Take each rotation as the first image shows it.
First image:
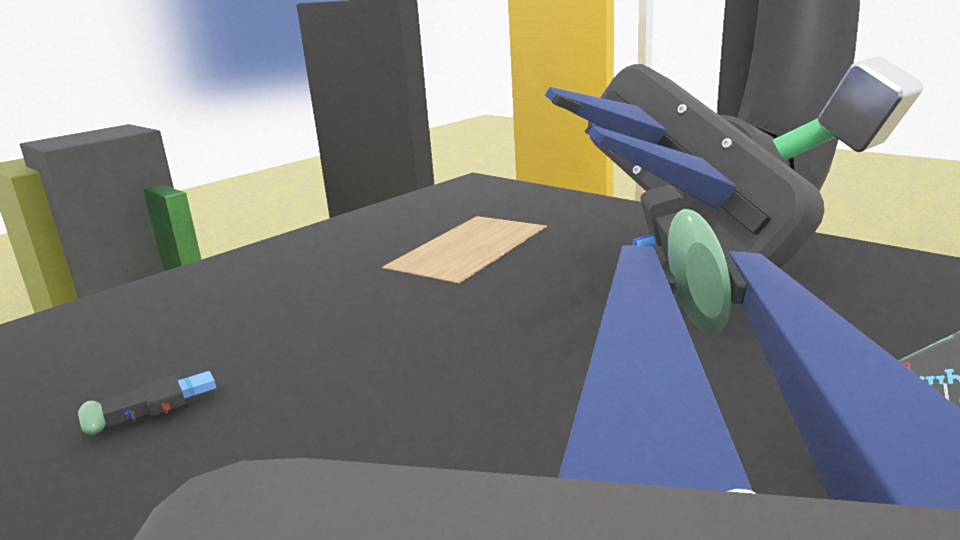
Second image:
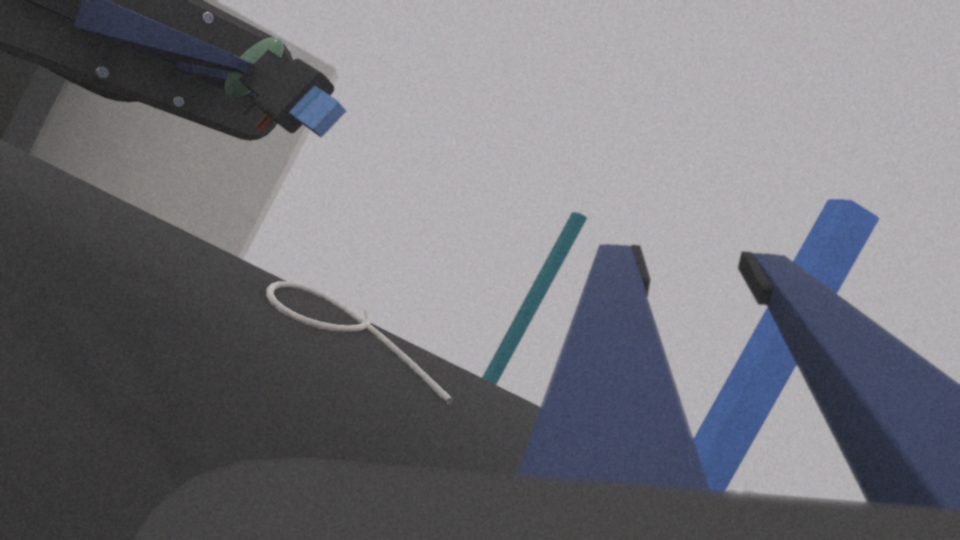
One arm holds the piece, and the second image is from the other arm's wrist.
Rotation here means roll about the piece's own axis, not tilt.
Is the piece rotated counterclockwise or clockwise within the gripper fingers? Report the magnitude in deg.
counterclockwise, 21°
